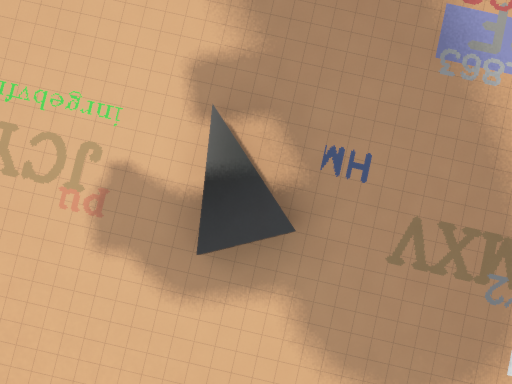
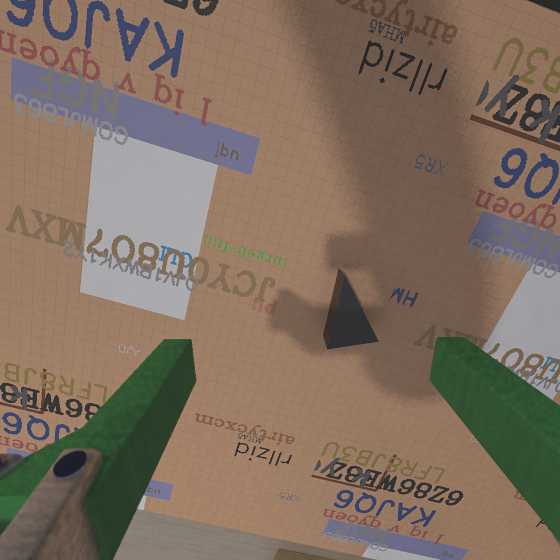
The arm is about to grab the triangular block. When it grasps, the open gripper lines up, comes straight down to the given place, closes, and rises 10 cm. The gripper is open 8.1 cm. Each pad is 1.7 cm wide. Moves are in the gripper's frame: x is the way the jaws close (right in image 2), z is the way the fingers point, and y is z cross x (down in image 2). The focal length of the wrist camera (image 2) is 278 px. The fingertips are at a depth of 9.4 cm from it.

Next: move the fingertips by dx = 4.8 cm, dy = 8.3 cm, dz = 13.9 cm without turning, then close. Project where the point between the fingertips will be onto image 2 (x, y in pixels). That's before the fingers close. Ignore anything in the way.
(347, 352)

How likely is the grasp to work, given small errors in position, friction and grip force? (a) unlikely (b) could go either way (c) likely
a

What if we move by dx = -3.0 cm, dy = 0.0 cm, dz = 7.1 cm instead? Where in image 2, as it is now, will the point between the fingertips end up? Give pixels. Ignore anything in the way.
(248, 291)

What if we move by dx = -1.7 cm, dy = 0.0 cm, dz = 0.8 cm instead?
(265, 347)

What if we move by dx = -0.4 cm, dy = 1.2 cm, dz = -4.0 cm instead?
(313, 517)
